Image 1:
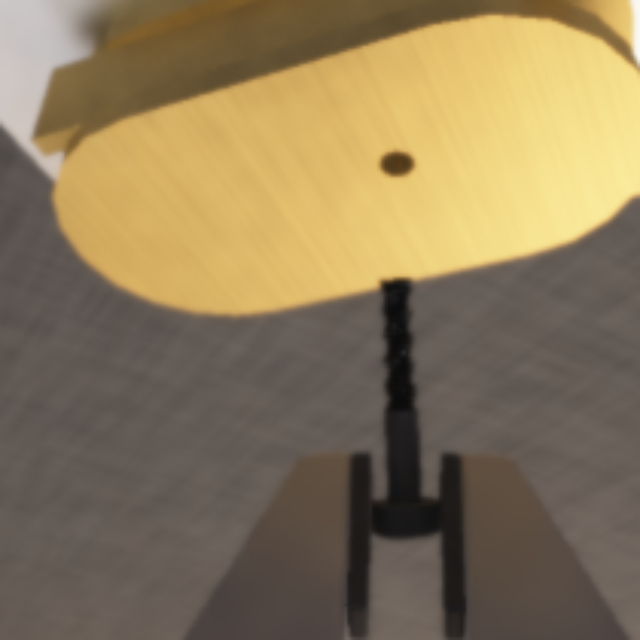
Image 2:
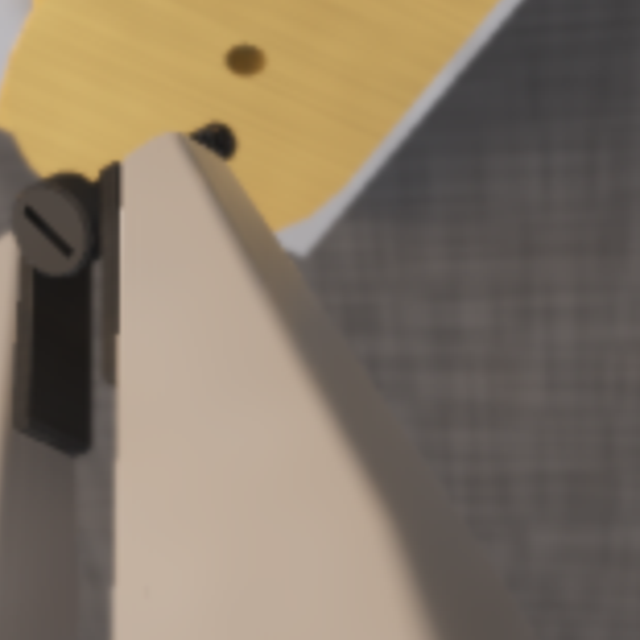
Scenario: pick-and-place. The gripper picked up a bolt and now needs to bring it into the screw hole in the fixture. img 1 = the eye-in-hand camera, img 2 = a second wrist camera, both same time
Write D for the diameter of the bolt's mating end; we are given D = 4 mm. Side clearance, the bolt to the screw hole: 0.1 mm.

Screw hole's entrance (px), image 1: [397, 164]
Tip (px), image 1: [395, 278]
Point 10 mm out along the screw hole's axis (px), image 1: [396, 229]
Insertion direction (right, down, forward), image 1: [0.02, -0.81, 0.59]
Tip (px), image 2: [219, 141]
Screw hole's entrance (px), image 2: [245, 60]
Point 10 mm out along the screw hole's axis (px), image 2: [240, 125]
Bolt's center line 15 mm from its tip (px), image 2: [136, 185]
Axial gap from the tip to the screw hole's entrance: 14.8 mm
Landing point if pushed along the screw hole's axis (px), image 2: [228, 43]
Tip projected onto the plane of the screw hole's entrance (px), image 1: [396, 180]
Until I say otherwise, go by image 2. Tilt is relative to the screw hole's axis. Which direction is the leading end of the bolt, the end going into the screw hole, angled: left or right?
right
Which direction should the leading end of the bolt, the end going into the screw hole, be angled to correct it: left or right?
left
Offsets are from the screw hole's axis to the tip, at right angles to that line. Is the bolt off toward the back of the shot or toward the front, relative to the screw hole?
Toward the front
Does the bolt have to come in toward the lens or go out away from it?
out
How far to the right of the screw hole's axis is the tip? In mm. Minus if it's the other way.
-1.9
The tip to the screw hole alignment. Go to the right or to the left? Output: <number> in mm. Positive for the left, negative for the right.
-1.9
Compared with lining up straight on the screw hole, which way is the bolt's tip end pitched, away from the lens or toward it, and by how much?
Away from the lens, 24°
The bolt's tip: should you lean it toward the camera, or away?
toward
